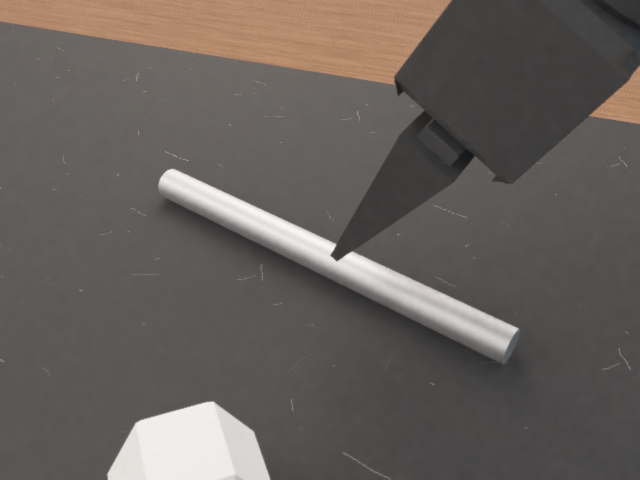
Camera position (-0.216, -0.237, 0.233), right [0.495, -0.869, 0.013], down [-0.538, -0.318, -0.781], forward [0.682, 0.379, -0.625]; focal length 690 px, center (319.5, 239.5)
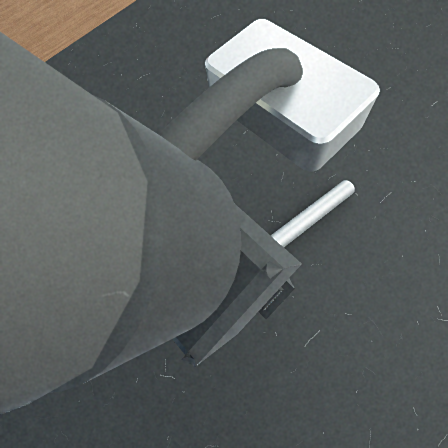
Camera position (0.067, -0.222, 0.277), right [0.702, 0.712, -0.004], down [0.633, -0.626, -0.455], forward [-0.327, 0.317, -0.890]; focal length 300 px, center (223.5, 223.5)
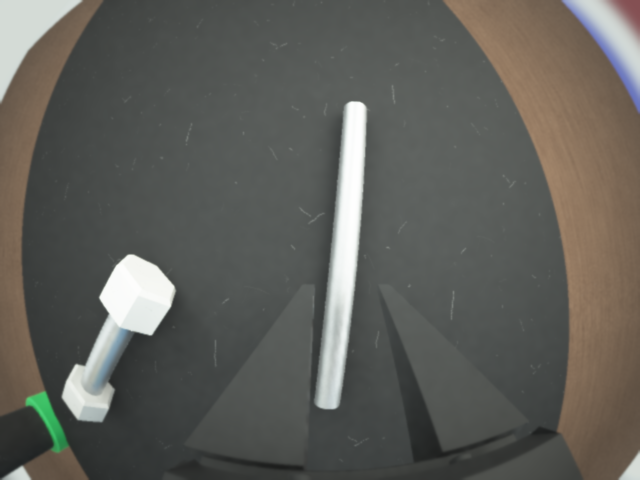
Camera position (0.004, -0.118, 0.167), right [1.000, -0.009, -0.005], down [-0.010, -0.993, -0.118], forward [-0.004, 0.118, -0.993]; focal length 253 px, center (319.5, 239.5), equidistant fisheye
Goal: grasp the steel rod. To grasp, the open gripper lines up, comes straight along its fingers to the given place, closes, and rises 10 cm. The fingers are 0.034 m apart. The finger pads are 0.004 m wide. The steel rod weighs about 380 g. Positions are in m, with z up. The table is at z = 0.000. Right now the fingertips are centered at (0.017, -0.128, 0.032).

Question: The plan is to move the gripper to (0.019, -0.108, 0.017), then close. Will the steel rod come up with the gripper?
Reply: No

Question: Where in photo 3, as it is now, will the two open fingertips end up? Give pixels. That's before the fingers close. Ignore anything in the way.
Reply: (317, 250) and (374, 251)
